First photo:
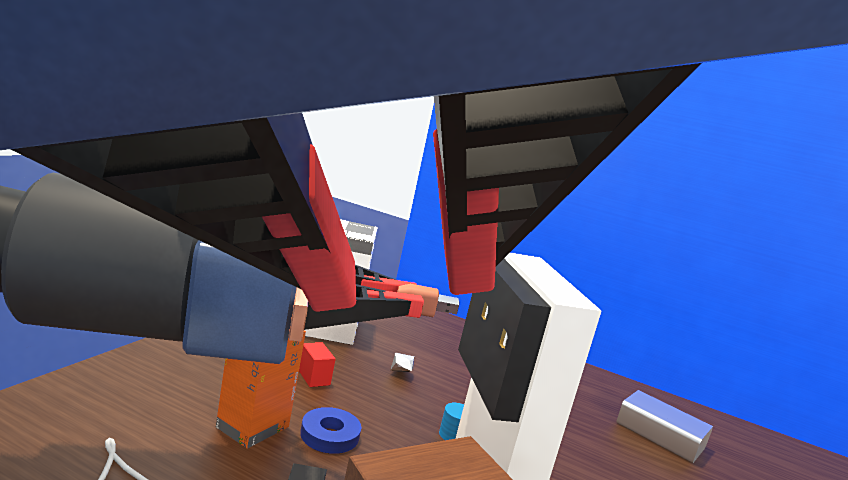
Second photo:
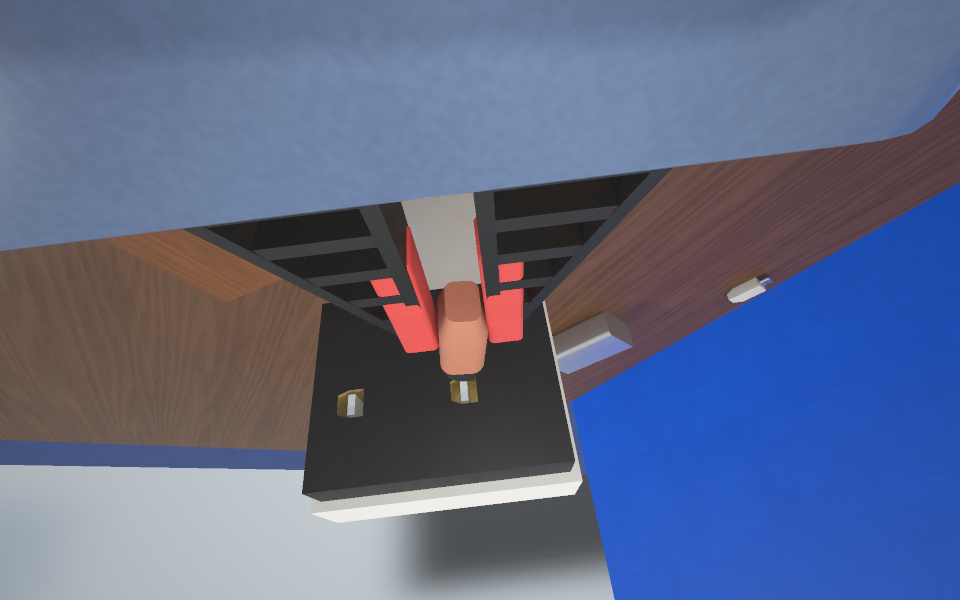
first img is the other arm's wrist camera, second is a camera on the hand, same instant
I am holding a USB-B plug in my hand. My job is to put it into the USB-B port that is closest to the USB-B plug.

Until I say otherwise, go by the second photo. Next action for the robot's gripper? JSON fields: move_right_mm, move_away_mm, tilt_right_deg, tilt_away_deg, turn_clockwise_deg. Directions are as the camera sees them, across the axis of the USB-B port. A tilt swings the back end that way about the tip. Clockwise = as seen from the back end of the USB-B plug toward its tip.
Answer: {"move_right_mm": -0.8, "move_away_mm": 0.1, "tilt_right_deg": -7, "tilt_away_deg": 1, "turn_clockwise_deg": 0}
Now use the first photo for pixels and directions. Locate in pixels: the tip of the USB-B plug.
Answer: (457, 307)
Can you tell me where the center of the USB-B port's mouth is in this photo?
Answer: (485, 311)
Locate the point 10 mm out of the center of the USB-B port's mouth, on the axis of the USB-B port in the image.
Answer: (467, 309)
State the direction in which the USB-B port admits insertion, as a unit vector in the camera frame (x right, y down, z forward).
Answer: [0.96, 0.16, 0.22]
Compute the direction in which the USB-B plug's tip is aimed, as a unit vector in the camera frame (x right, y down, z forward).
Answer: [0.98, 0.19, 0.09]
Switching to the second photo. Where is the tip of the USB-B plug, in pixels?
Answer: (460, 368)
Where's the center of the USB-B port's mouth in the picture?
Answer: (463, 389)
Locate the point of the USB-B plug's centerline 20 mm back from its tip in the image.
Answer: (461, 332)
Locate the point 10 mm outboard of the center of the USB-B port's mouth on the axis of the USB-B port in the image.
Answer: (459, 376)
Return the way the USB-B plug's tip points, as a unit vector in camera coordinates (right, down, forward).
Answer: [-0.05, 0.54, 0.84]
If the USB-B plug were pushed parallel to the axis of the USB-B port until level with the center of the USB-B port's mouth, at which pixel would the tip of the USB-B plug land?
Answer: (466, 389)
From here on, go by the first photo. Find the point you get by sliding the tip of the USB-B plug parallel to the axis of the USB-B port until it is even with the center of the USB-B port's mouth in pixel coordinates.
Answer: (484, 311)
